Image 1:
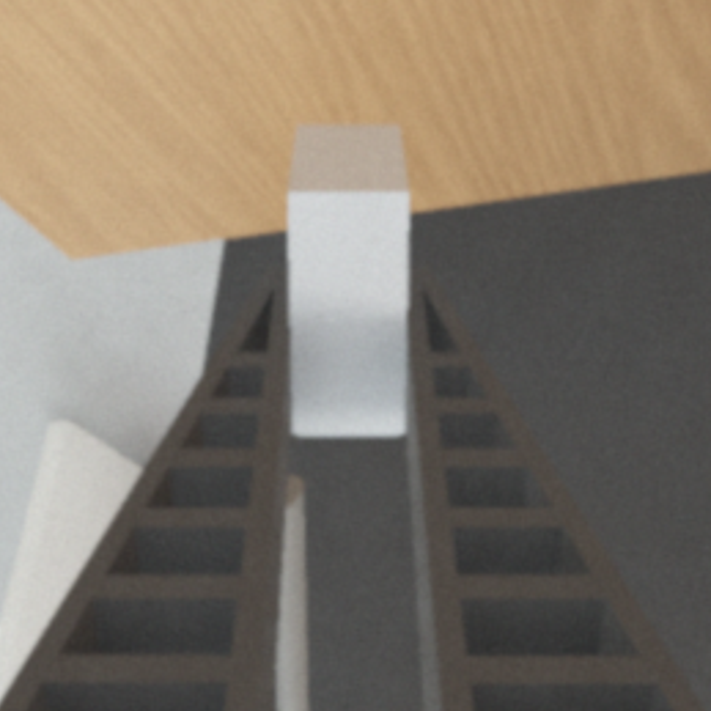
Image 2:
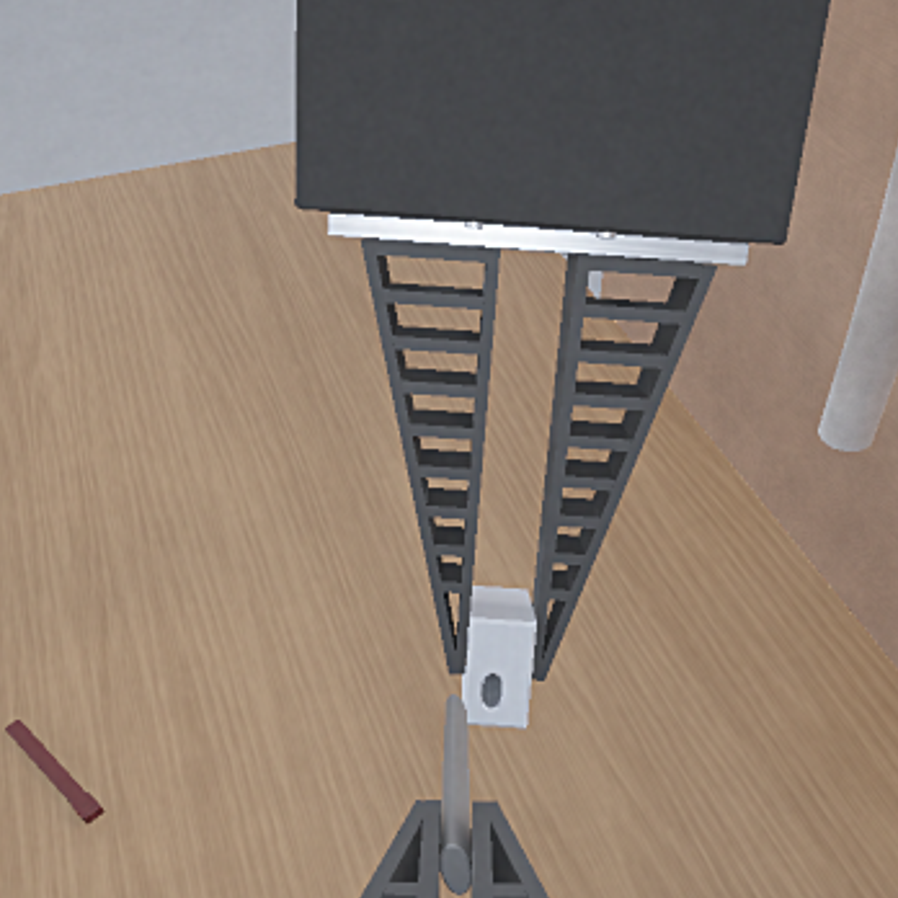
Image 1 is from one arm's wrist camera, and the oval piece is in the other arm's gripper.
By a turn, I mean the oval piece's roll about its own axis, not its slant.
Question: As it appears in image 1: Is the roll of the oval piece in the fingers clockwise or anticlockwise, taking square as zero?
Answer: clockwise
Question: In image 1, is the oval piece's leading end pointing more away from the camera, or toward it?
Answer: toward
